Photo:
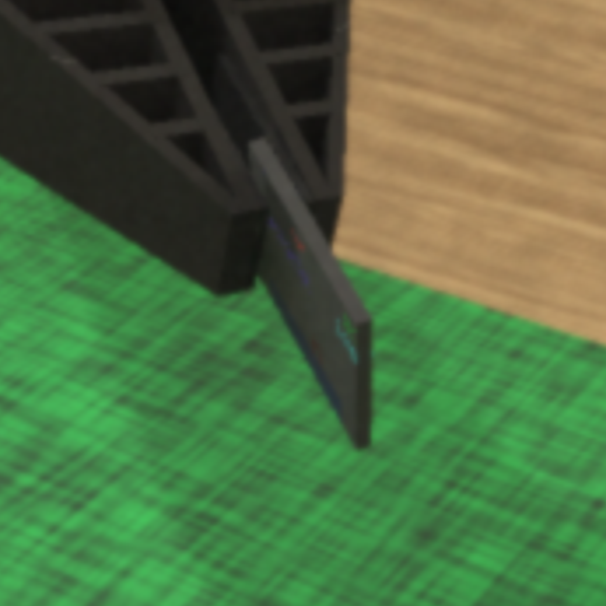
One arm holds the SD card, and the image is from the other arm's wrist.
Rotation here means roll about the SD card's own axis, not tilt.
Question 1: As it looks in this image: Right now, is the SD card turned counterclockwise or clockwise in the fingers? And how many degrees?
counterclockwise, 12°

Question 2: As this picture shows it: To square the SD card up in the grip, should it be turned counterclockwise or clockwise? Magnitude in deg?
clockwise, 12°

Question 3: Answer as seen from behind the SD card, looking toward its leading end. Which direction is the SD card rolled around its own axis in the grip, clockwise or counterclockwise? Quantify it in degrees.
clockwise, 12°

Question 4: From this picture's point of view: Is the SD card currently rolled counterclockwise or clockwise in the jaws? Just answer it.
counterclockwise
